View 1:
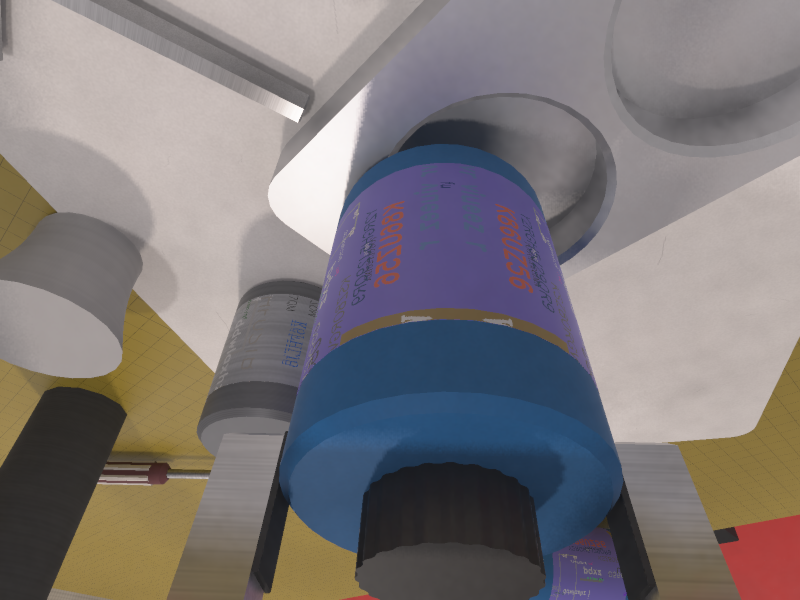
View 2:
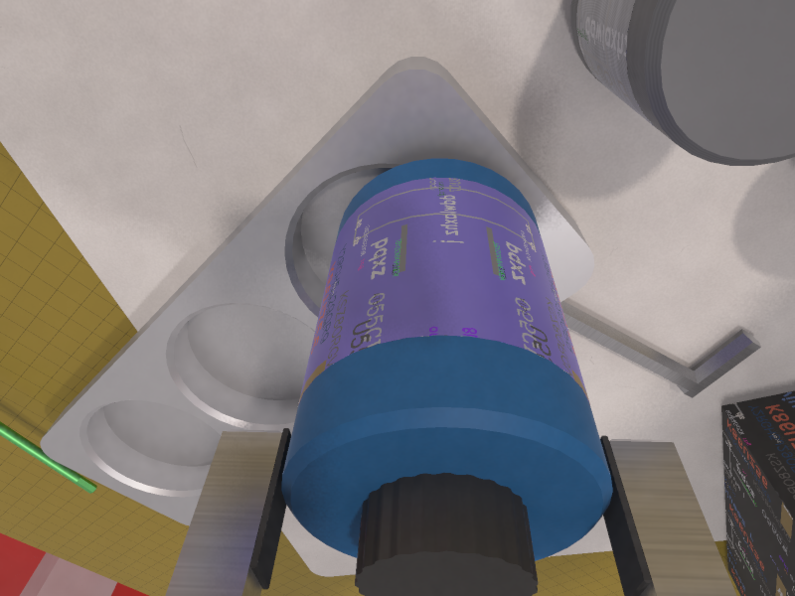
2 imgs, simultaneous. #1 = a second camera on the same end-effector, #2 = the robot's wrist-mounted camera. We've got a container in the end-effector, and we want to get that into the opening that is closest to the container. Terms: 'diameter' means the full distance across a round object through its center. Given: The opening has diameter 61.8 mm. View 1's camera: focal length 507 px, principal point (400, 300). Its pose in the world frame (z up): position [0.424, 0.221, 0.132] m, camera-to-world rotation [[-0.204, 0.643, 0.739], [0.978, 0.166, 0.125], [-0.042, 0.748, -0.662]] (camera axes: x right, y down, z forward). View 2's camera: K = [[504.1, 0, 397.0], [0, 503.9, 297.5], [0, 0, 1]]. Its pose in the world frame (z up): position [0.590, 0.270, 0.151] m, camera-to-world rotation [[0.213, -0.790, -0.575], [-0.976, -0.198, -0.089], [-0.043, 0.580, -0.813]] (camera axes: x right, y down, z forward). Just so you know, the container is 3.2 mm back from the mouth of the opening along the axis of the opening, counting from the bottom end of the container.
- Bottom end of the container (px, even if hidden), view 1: (439, 236)
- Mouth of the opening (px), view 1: (492, 206)
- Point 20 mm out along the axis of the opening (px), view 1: (499, 255)
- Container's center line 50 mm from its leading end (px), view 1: (443, 368)
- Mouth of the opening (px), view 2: (389, 264)
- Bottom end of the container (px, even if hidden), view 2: (436, 246)
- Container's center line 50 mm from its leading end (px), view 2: (439, 378)
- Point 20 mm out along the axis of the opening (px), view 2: (385, 302)
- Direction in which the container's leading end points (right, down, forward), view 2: [0.04, -0.67, 0.74]
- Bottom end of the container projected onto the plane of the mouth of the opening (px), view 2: (436, 241)
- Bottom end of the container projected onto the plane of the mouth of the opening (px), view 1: (439, 229)
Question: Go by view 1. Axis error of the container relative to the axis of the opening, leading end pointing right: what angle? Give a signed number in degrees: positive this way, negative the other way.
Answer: -0.9
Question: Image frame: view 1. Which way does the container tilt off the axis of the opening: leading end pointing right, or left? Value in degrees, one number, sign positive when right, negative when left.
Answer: -0.9
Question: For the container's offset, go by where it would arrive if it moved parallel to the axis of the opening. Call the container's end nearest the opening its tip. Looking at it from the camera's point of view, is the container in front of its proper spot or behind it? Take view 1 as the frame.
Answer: behind
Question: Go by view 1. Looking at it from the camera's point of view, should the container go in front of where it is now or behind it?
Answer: front
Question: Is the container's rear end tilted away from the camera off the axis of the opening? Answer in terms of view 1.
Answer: No
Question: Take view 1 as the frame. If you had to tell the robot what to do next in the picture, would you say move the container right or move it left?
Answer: I'd say move it right.
